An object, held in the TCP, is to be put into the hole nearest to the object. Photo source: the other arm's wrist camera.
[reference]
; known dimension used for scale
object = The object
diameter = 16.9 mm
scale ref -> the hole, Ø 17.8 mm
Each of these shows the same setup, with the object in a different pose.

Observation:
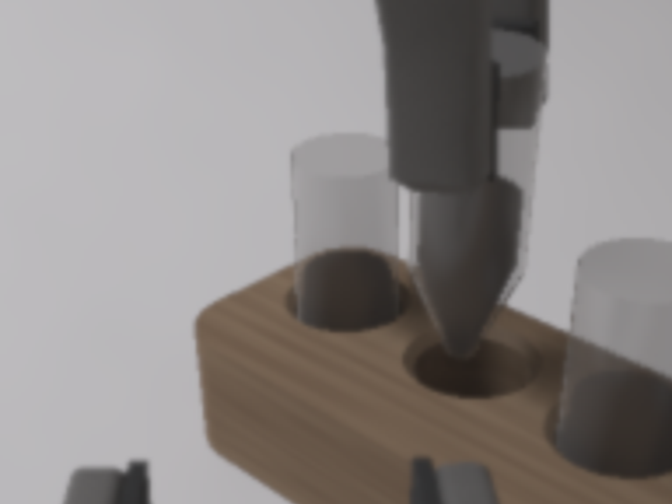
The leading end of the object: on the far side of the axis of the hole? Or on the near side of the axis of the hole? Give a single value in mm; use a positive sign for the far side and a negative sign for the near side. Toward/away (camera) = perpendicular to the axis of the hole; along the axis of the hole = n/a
0.5
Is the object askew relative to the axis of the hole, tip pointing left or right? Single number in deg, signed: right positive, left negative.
-1
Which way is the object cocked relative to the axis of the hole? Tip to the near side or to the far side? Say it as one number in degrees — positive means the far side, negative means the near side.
2

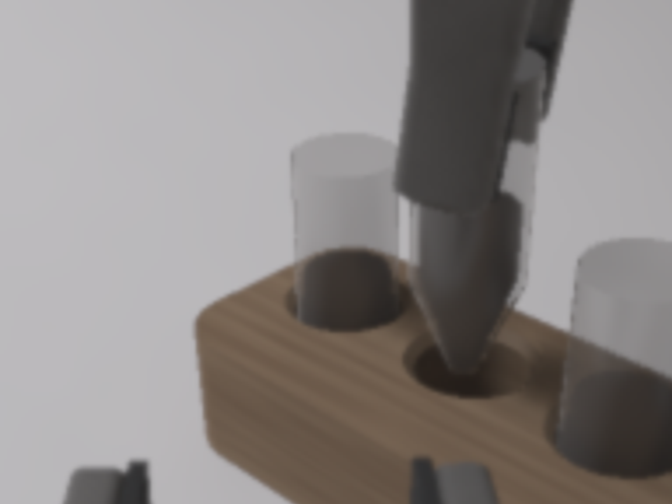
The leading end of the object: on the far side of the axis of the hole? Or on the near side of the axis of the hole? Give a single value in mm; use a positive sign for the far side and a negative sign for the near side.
-2.5
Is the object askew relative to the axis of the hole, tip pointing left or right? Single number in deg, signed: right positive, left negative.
0
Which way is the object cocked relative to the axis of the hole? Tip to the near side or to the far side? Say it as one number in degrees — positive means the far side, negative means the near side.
0

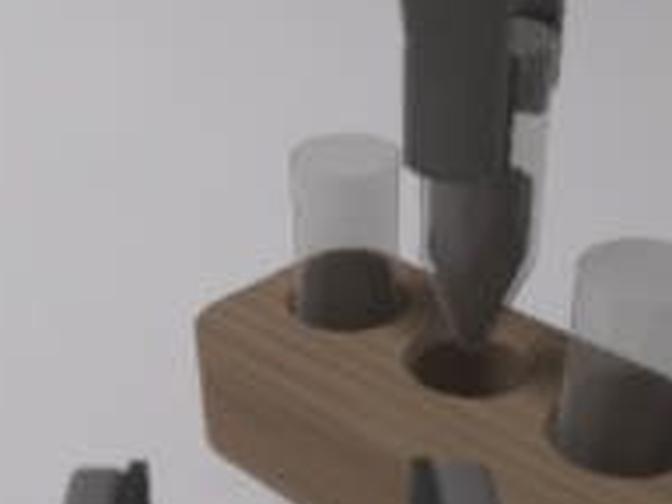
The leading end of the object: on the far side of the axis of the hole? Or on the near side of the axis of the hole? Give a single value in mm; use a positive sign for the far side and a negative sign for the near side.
0.0
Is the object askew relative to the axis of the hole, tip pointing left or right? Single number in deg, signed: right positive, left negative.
0
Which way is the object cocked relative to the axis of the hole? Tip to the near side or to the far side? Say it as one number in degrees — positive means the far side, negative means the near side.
0

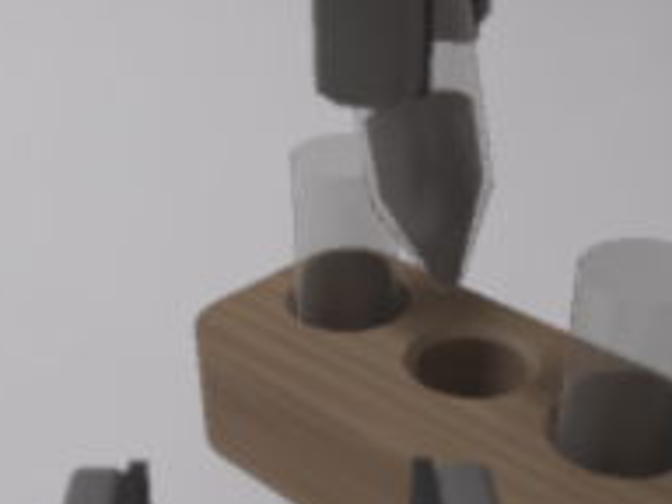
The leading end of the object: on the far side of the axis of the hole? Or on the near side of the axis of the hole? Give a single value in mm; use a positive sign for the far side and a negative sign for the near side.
-3.2
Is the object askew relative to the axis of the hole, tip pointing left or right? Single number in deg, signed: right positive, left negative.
10
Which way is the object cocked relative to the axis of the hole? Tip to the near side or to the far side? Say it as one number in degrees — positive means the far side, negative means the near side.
2

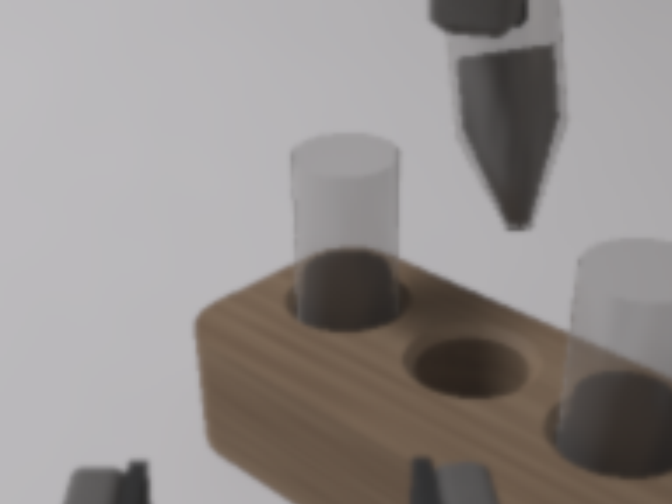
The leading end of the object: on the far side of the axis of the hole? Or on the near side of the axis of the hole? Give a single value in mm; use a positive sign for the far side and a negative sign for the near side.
15.6
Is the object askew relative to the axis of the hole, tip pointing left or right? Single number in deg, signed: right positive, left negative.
8
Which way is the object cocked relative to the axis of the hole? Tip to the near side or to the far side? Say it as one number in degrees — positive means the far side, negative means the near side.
-17

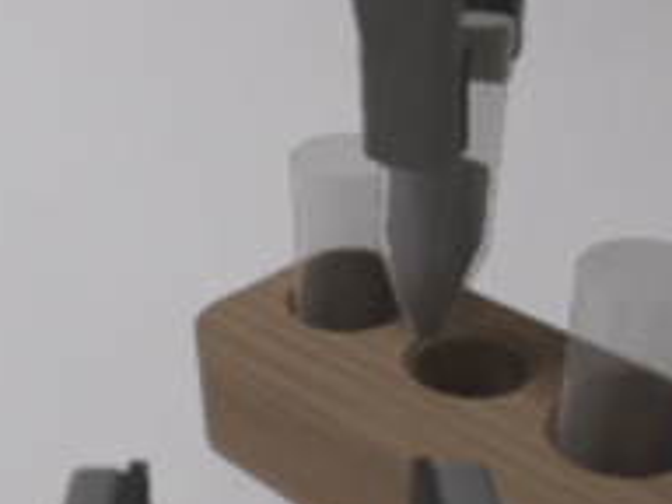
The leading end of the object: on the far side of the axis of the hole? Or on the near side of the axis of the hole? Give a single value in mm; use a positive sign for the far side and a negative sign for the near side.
1.1
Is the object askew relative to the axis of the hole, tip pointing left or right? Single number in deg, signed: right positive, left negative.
-3
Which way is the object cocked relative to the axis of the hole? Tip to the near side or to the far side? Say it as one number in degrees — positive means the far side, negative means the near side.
-11

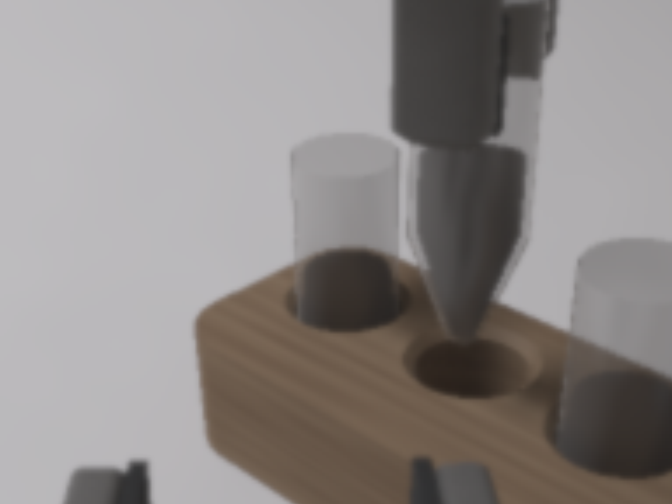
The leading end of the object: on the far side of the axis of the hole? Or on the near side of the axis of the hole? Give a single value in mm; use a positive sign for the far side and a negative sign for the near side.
-7.7
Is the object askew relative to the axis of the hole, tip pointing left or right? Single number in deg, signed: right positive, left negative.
0
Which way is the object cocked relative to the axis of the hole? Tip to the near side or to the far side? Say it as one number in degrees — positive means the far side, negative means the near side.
-9

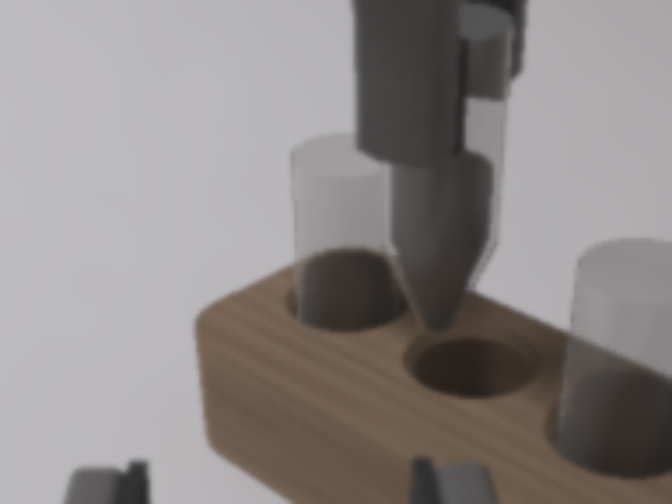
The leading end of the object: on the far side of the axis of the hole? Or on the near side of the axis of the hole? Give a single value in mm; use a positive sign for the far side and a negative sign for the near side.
1.9
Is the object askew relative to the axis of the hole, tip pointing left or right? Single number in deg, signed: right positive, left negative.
0
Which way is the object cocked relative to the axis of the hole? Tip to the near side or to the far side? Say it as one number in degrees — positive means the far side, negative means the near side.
0
